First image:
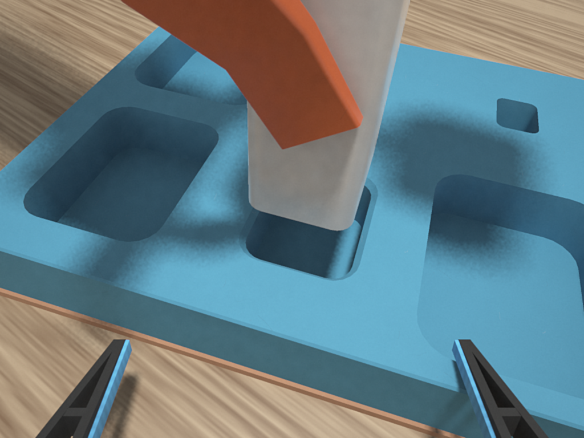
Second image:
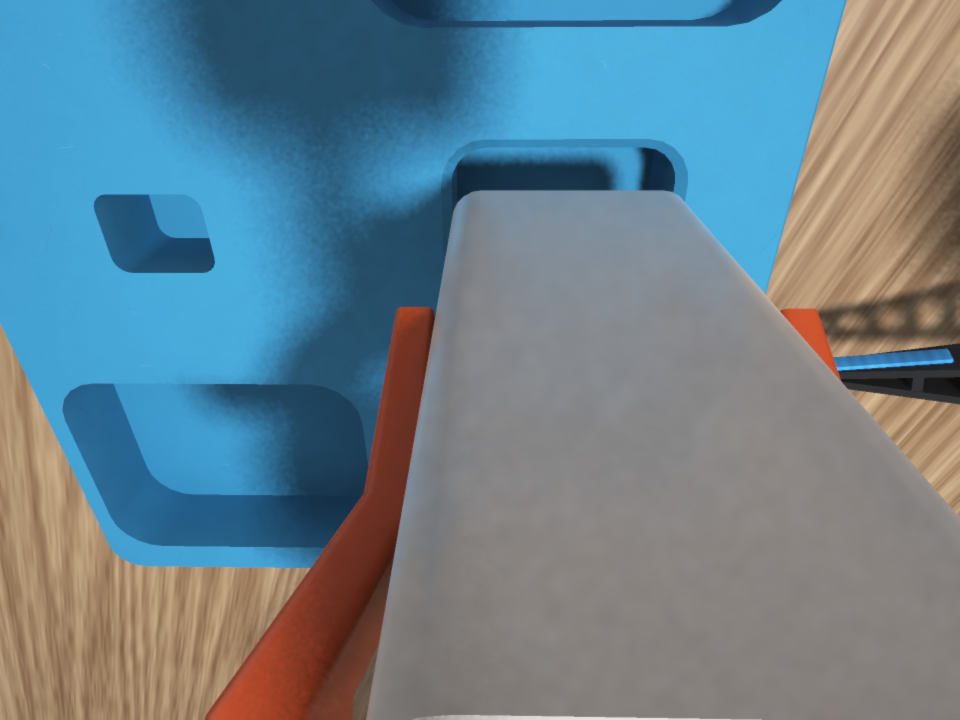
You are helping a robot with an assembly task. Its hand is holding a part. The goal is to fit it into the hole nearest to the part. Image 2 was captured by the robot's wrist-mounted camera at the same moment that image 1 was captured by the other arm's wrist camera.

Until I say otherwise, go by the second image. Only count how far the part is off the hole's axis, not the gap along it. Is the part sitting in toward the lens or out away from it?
out

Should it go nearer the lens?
Yes

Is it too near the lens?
No

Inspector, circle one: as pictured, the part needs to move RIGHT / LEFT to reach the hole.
Right

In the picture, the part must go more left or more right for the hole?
More right

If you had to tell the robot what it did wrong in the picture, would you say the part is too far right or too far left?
I'd say it's too far left.
